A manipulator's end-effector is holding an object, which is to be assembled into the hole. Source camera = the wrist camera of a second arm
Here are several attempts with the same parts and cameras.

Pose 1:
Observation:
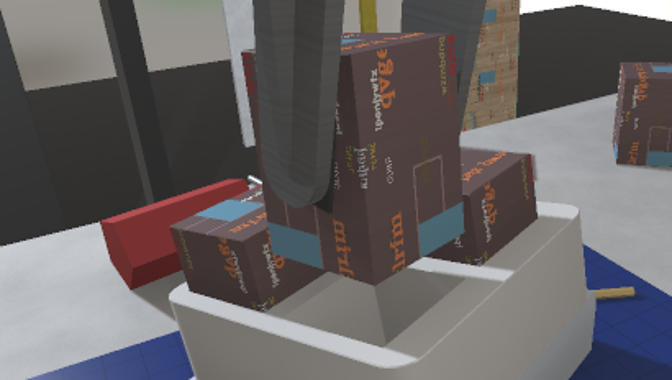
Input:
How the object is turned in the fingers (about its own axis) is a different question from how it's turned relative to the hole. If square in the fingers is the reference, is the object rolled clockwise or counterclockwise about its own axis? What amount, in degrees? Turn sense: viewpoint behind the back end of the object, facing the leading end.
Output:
counterclockwise, 5°
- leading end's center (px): (369, 243)

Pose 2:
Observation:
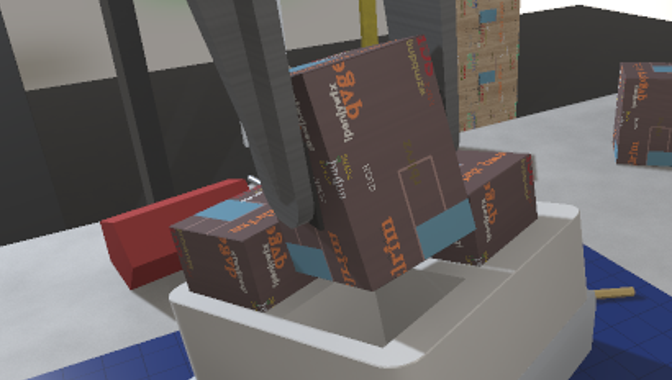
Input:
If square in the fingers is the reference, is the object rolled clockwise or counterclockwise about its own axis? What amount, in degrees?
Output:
counterclockwise, 6°
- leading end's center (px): (384, 251)

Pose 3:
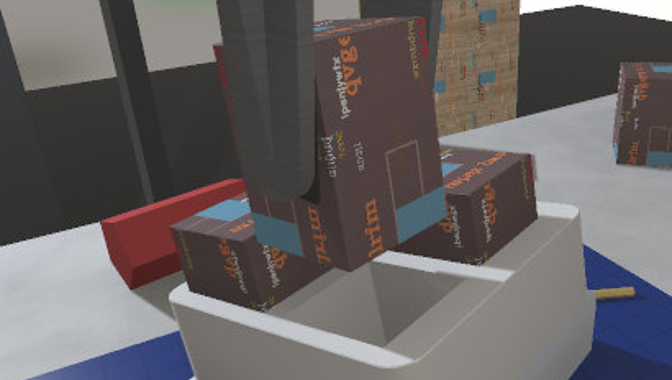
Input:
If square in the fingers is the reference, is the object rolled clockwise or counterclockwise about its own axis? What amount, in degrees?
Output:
clockwise, 4°
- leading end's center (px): (353, 230)

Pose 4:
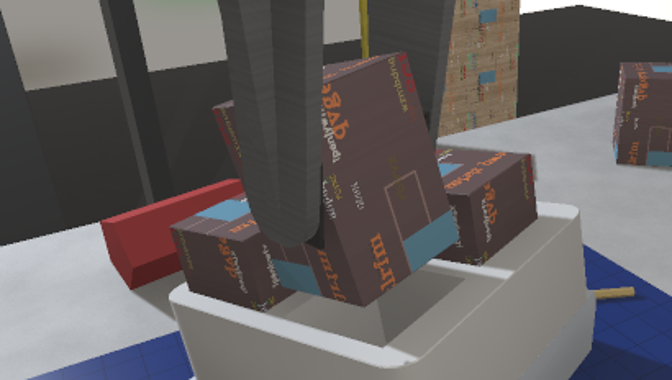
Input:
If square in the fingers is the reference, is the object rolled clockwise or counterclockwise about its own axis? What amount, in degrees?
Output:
clockwise, 7°
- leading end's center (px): (370, 264)

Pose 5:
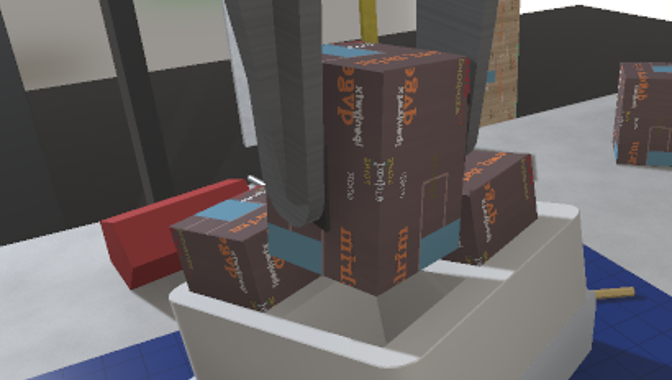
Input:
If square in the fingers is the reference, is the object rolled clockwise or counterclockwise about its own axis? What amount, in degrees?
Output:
counterclockwise, 13°
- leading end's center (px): (365, 252)

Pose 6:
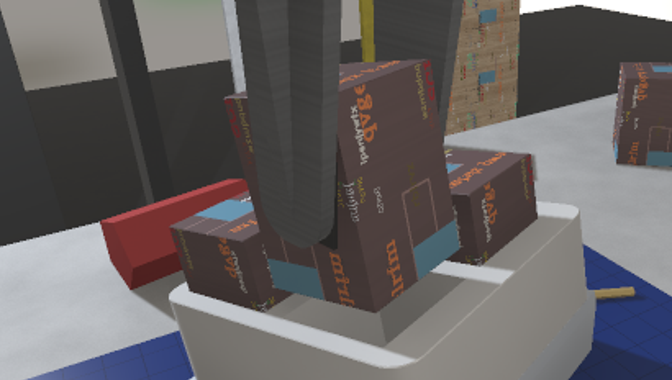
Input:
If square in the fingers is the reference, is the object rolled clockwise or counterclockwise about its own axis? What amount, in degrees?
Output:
0°
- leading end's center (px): (368, 269)

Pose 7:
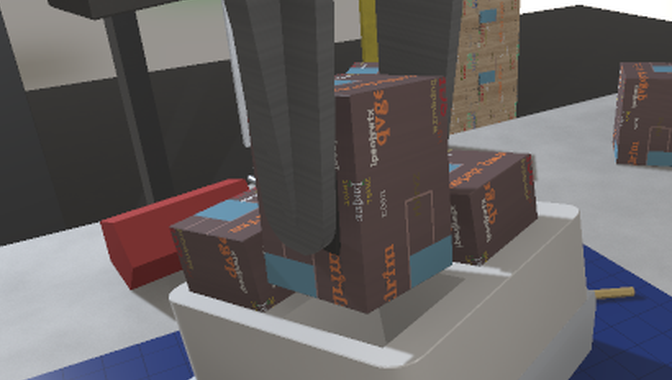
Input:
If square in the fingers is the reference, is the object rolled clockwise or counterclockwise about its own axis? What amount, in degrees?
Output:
0°
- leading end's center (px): (362, 274)

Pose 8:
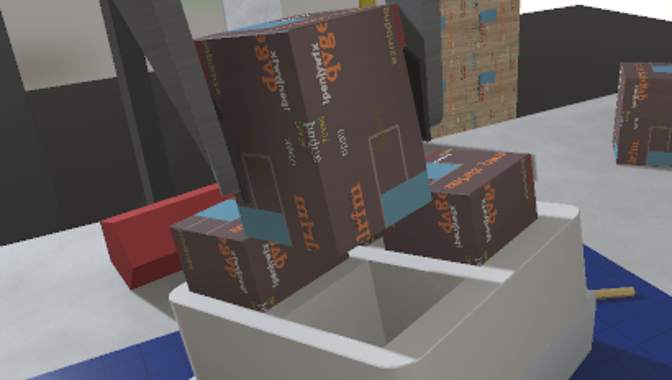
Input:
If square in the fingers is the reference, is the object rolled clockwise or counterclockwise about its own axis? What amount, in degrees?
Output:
counterclockwise, 28°
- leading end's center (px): (339, 219)
